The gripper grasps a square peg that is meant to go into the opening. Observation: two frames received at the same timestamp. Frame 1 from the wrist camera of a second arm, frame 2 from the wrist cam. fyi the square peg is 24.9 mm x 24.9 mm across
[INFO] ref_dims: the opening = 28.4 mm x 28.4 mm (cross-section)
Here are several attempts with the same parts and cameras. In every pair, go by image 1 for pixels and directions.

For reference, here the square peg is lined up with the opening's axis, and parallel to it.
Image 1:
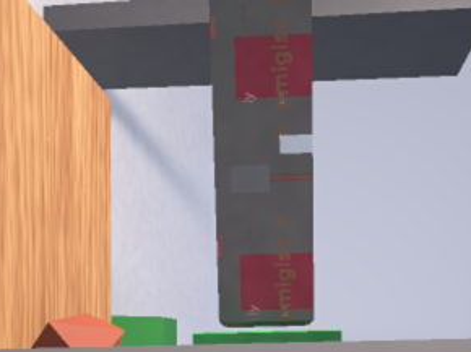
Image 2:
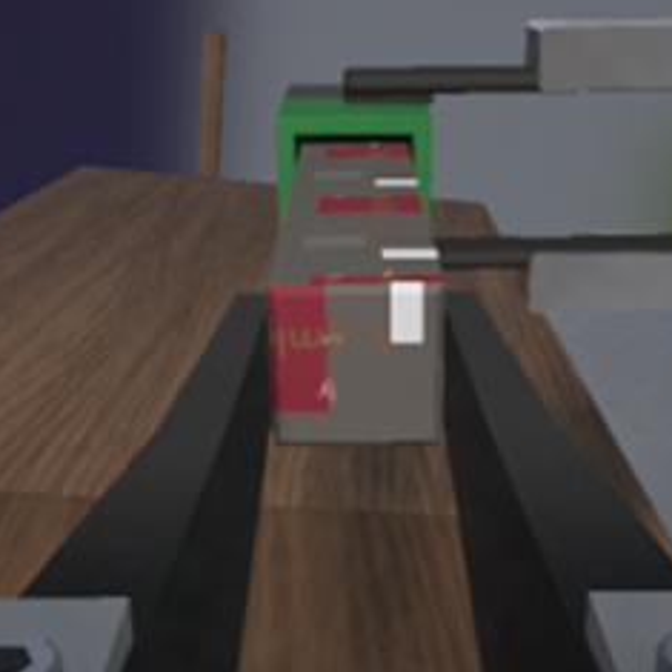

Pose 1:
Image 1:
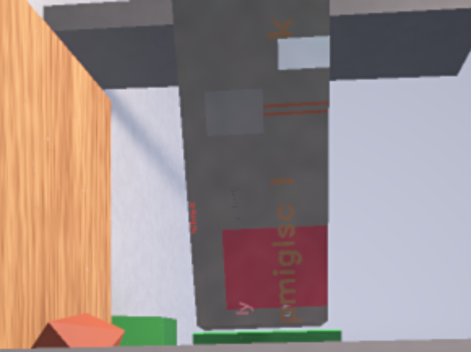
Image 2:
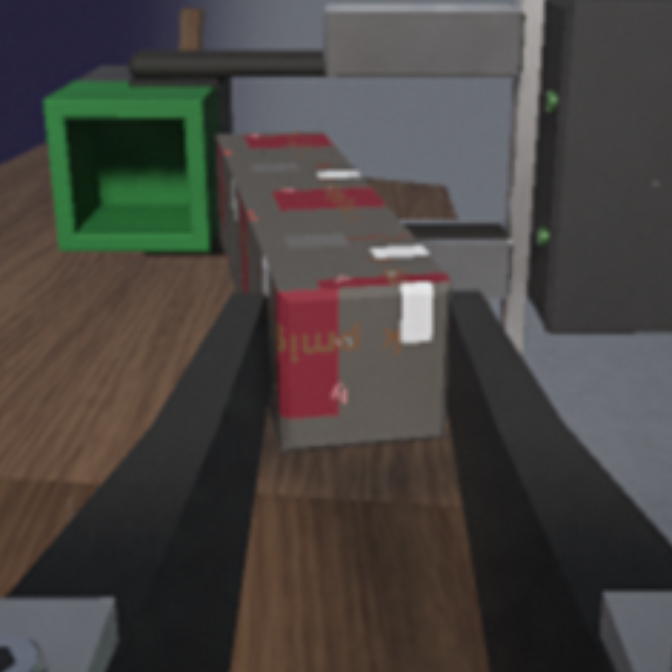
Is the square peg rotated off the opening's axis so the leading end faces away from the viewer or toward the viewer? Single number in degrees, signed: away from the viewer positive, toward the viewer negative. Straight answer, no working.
11
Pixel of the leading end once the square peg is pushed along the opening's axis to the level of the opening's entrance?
(262, 330)
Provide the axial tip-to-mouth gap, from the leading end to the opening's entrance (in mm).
2.4 mm

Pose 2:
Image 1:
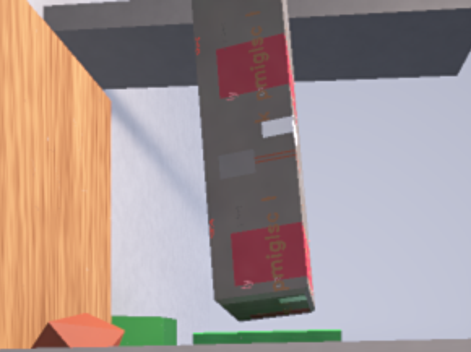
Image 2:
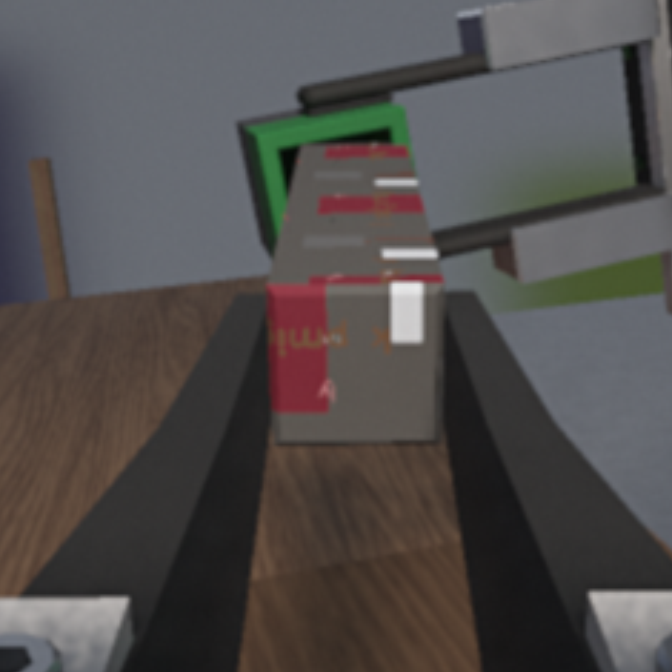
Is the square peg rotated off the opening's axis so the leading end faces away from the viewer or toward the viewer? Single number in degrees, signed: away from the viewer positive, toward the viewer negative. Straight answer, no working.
-11
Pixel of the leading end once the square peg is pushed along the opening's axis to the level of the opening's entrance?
(269, 330)
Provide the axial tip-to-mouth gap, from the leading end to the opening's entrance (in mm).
6.1 mm
